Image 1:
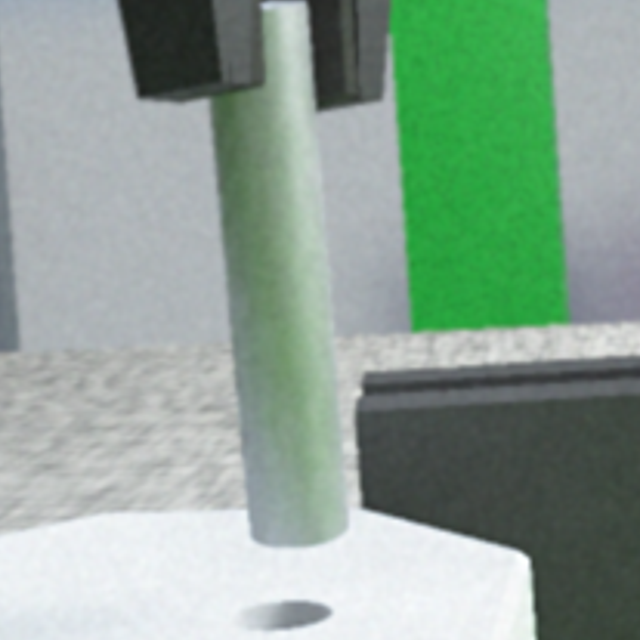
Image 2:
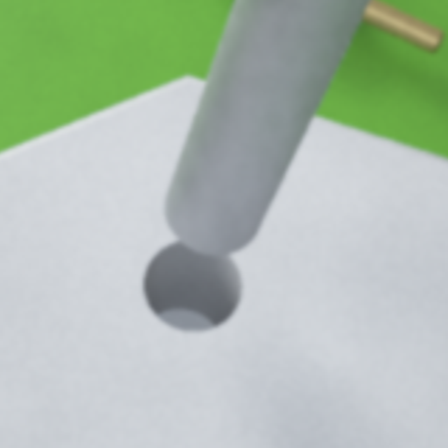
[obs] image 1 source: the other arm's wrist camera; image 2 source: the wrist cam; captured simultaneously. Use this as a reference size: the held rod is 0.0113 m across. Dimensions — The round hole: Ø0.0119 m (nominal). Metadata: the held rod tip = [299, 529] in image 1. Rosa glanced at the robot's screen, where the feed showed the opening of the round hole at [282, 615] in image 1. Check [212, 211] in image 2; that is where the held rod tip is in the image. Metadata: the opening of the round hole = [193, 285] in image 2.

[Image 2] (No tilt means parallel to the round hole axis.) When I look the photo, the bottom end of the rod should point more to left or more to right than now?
right
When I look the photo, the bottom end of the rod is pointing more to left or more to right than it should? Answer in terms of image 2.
left
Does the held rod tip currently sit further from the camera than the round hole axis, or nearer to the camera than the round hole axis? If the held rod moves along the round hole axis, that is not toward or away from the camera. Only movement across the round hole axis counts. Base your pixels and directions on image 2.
further
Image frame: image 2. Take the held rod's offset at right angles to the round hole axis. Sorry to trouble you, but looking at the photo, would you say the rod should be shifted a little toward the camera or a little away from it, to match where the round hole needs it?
toward
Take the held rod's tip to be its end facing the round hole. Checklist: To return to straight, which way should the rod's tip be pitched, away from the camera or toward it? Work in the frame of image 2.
The tip should be pitched 6° away from the camera.
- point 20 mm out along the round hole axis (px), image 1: [269, 441]
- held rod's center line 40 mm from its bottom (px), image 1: [268, 177]
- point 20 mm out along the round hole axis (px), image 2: [206, 215]
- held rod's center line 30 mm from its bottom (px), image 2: [276, 60]
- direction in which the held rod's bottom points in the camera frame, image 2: [-0.22, 0.51, 0.83]
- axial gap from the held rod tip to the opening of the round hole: 1.07 cm
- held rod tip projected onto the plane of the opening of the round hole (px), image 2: [205, 248]
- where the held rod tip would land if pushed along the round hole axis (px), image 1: [306, 624]
